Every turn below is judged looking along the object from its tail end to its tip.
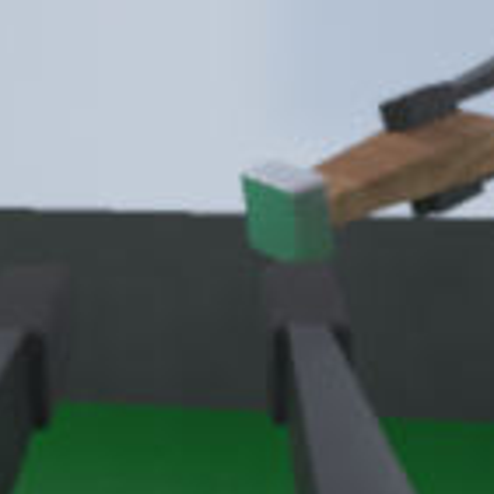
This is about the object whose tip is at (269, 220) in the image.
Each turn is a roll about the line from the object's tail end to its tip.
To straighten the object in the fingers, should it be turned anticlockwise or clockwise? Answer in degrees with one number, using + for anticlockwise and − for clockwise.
-17.3
